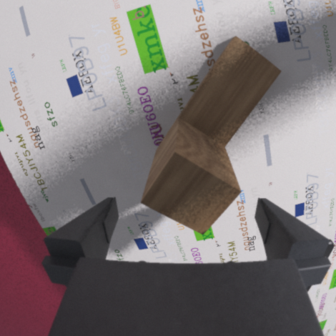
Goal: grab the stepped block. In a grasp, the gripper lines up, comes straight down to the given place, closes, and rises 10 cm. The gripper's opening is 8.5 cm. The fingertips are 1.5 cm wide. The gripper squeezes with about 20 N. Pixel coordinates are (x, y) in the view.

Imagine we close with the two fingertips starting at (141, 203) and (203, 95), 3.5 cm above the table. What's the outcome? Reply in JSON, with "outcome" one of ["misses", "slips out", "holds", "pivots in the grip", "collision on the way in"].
{"outcome": "holds"}
